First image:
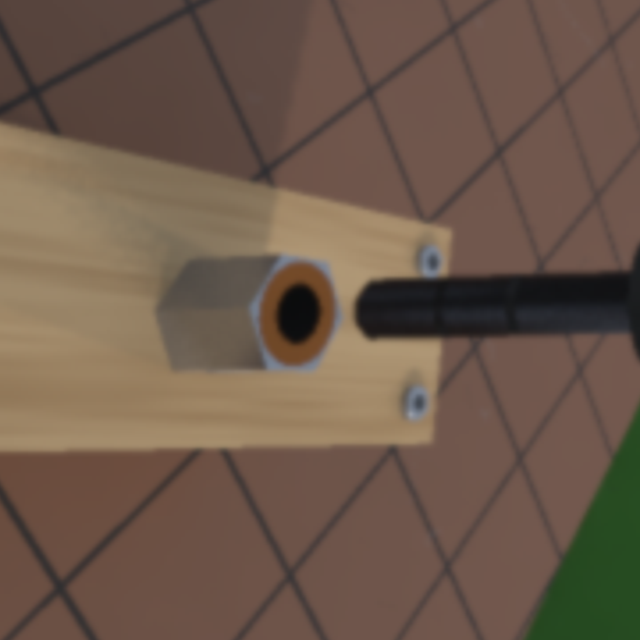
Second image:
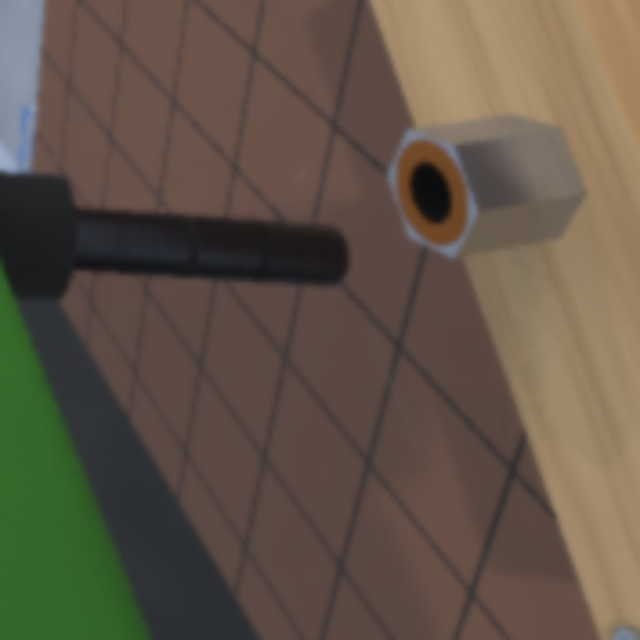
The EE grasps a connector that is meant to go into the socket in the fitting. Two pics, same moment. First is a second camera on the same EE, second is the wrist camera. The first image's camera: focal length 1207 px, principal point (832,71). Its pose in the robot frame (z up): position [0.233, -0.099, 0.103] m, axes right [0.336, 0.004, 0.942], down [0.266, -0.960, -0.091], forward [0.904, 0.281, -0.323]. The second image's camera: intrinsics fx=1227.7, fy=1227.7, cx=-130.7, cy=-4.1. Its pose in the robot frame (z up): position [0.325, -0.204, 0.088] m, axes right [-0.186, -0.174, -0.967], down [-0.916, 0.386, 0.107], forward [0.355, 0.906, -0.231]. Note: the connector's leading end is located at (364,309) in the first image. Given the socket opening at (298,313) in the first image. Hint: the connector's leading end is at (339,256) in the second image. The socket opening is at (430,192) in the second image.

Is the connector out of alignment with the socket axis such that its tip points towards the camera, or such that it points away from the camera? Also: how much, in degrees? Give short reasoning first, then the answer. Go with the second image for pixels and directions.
If it were straight, the connector would be seen about 58° from end-on
It's seen about 61° from end-on
Its rear end leans 61 - 58 = 3° away from the camera, so its tip points towards the camera
Final answer: towards, 3°
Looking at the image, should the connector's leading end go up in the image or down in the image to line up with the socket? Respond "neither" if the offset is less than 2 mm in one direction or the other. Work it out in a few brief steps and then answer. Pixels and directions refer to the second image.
Tip at (339,256), socket at (430,192)
Gap along the axis ≈ 13.1 mm
Pushed straight in, it lands at (448,237)
Its miss has a component of 47.3 px down in the image
Scale that way ≈ 9.75 px/mm
Offset = 47.3 / 9.75 = 4.9 mm
Final answer: up
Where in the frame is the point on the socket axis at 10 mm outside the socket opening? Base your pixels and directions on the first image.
(372,311)
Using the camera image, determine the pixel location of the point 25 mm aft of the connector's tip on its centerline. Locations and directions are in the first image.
(597,302)
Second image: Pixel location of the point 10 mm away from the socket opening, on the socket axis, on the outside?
(348,206)
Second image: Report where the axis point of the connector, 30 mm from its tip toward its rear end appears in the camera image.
(58,237)
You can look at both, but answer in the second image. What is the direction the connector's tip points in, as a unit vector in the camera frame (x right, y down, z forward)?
[0.99, 0.09, 0.13]
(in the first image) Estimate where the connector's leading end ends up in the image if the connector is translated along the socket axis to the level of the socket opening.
(264,312)
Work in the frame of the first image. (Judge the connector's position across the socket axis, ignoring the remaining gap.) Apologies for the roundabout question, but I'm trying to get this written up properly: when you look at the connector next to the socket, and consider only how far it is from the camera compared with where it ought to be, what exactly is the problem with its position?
It's too close to the camera
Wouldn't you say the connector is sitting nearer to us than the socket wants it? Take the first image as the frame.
Yes
